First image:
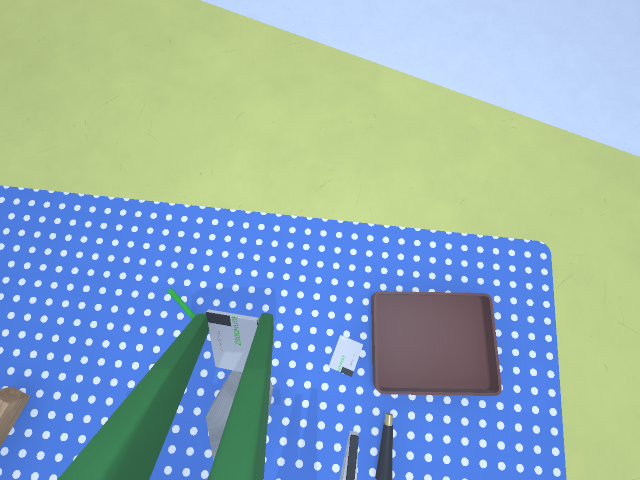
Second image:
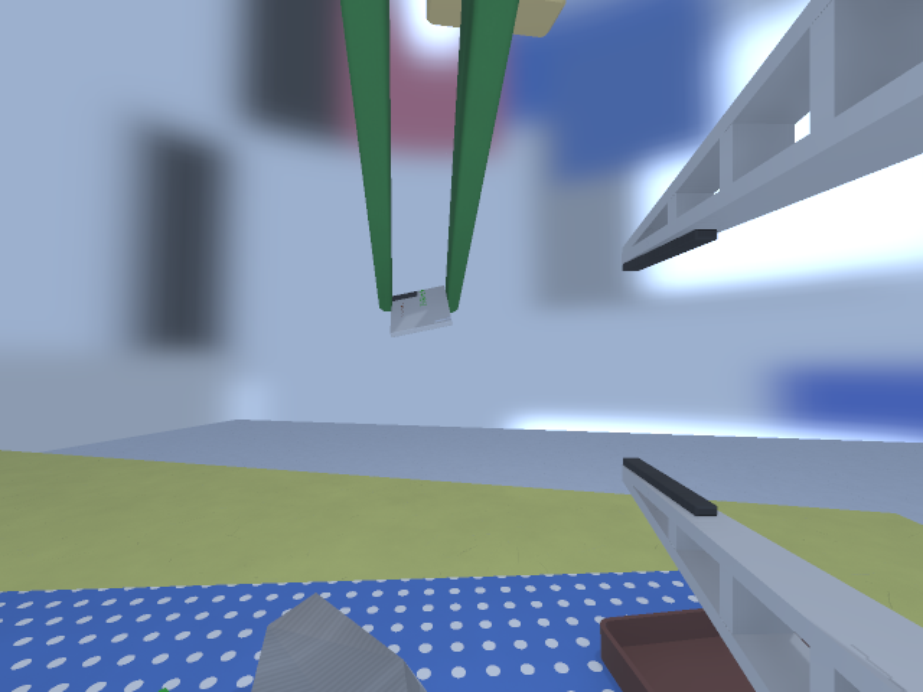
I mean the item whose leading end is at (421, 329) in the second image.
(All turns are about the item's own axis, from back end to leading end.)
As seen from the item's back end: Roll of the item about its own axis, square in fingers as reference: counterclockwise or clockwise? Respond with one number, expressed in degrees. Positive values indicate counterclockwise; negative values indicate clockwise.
-14
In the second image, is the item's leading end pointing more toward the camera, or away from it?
Toward
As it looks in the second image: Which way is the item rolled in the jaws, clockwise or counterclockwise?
Counterclockwise
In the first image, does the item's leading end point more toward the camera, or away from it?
Away
